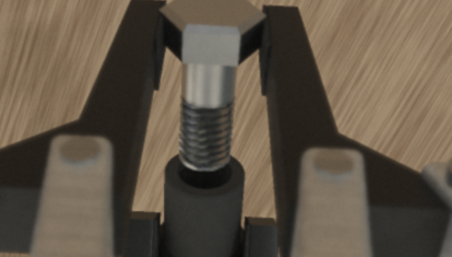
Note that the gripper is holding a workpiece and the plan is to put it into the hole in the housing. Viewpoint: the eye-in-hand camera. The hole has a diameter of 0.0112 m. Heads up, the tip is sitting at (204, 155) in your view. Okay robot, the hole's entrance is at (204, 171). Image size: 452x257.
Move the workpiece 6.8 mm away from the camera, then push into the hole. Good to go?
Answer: Yes. It's already straight, so go ahead.
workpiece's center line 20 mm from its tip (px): (209, 63)
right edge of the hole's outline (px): (232, 172)
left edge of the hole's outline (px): (177, 169)
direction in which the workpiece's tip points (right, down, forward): [-0.05, 0.87, 0.49]
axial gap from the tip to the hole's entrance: 9.0 mm
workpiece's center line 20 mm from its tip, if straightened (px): (208, 63)
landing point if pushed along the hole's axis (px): (202, 193)
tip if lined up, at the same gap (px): (206, 134)
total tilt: 0°
